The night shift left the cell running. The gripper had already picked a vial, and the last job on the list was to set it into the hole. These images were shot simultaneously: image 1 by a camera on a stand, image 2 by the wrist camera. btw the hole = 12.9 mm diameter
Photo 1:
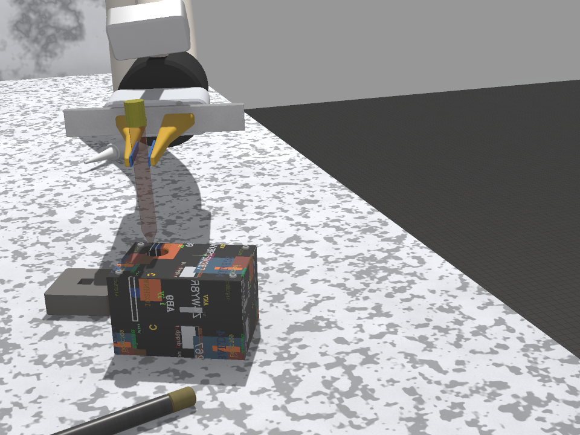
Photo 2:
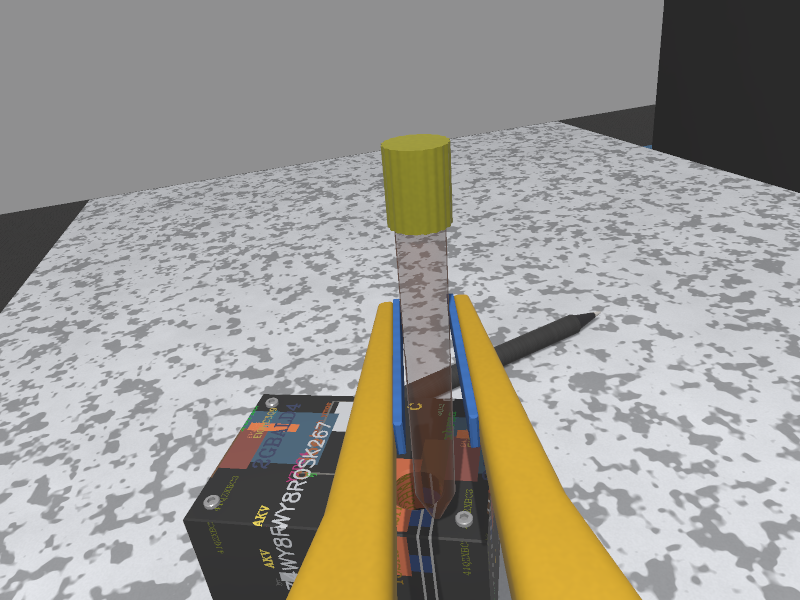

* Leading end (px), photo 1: [151, 243]
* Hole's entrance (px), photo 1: [157, 251]
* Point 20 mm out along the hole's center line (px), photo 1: [154, 219]
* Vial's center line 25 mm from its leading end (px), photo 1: [146, 203]
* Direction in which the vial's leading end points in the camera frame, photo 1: [0.06, 0.95, 0.32]
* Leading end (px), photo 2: [436, 515]
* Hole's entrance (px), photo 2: [416, 488]
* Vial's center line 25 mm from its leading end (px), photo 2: [431, 432]
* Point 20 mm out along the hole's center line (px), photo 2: [408, 424]
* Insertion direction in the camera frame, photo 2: [0.11, 0.89, 0.45]
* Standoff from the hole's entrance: 1.4 mm
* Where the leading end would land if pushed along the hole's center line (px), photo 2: [437, 519]
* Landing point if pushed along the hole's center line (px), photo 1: [151, 245]
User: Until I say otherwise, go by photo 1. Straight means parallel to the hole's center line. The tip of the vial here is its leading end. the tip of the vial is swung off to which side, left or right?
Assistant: right
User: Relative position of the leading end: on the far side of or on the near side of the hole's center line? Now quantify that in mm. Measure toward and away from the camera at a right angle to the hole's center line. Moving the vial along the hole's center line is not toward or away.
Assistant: Far side, 11.0 mm
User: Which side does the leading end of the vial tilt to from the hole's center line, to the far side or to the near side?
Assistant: Near side
